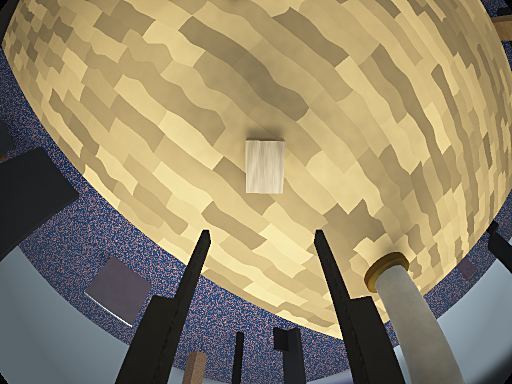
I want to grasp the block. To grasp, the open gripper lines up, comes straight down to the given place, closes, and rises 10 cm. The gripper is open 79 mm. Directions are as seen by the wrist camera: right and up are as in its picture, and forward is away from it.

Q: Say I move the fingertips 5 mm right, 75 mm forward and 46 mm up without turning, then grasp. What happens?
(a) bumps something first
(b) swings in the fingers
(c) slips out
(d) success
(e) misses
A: d

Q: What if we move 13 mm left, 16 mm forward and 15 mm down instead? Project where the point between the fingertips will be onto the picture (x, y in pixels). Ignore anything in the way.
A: (245, 249)

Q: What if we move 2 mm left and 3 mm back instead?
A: (259, 238)
